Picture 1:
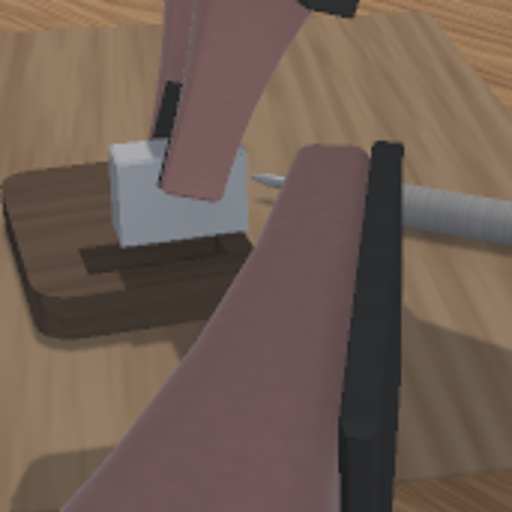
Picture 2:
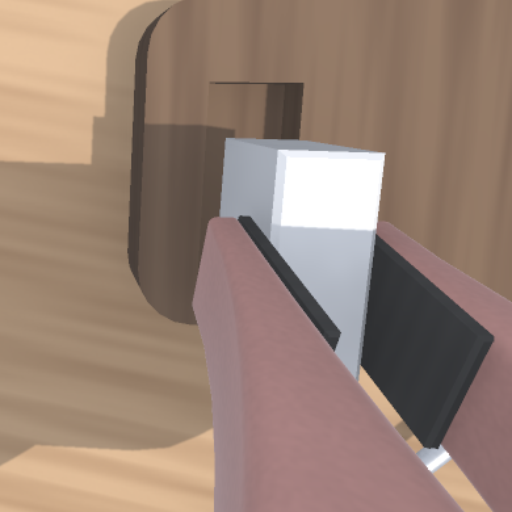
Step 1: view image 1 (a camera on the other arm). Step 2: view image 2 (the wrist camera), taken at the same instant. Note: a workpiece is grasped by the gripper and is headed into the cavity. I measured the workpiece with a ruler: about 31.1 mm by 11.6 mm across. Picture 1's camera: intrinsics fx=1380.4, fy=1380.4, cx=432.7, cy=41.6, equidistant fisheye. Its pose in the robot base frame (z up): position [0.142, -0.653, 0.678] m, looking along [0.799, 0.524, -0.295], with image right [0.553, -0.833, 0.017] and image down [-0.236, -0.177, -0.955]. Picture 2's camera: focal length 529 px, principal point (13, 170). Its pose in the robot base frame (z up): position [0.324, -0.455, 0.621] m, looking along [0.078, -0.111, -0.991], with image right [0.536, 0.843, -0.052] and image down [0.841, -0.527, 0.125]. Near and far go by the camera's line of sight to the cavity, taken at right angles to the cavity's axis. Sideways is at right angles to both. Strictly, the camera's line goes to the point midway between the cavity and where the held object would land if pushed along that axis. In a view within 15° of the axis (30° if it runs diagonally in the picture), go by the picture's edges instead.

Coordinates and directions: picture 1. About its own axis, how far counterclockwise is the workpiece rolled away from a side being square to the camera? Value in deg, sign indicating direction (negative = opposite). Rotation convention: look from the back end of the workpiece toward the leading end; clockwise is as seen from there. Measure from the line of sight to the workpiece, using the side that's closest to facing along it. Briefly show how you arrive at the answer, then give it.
Across its leading end, its midline runs from (120, 238) to (238, 222)
Square to the camera, that would run from (119, 232) to (241, 228)
So it's rolled about 12° counterclockwise
Answer: 12
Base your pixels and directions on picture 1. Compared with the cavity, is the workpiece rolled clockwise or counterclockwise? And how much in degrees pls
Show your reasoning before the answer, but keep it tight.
Across its leading end, its midline runs from (120, 238) to (238, 222)
Matched to the cavity, that would run from (120, 238) to (238, 221)
So it's rolled about 1° clockwise
Answer: Clockwise, 1°
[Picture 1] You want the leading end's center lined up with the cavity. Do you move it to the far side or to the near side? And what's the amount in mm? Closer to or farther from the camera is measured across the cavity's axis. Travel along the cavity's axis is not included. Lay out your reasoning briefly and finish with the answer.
Picture 1: leading end at (180, 230), cavity at (152, 251)
Picture 2: leading end at (254, 236), cavity at (249, 187)
Let g be the gap along the axis, d the offset away from picture 1's camera, and s the offset to the right in picture 1
s ≈ 7.1 mm
In picture 1 it looks 4.8 mm out along the axis: 0.9 g + 0.43 d - 0.01 s = 4.8
In picture 2 it looks 3.8 mm out along the axis: 0.39 g + 0.91 d + 0.15 s = 3.8
Solving: g = 5.0 mm, d = 0.9 mm
Answer: Near side, 0.9 mm
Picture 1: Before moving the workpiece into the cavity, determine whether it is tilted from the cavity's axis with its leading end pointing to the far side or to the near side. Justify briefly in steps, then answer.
Leading end at (180, 230)
10 mm back along its center line: (178, 193)
If it were straight, that would be at (178, 192)
The difference has a component of 0.9 px to the near side
At about 1.65 px/mm, that's 0.9 / 1.65 = 0.5 mm
Its back end leans asin(0.5 / 10) = 3° that way, so its leading end points to the far side
Answer: Far side
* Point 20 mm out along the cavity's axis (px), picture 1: (147, 176)
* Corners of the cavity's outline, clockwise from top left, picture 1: (77, 248), (213, 229), (229, 254), (88, 274)
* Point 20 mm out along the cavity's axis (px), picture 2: (309, 212)
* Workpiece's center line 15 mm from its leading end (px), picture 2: (294, 265)
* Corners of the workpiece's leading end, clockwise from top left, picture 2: (228, 142), (296, 144), (279, 327), (214, 323)
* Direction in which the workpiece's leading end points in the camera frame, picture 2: [0.11, -0.13, 0.99]
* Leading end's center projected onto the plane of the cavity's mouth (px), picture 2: (242, 229)
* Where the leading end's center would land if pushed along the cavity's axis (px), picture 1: (181, 248)
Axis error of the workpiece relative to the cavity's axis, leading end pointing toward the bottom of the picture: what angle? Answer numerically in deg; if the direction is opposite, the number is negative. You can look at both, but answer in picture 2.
-1
